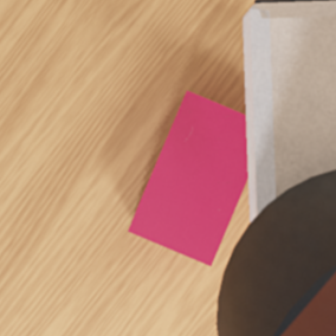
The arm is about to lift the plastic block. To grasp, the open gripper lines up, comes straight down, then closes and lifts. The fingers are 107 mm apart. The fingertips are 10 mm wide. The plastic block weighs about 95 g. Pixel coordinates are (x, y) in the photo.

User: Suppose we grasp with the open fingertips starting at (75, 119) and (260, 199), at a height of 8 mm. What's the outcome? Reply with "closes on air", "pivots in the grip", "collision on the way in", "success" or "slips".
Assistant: success
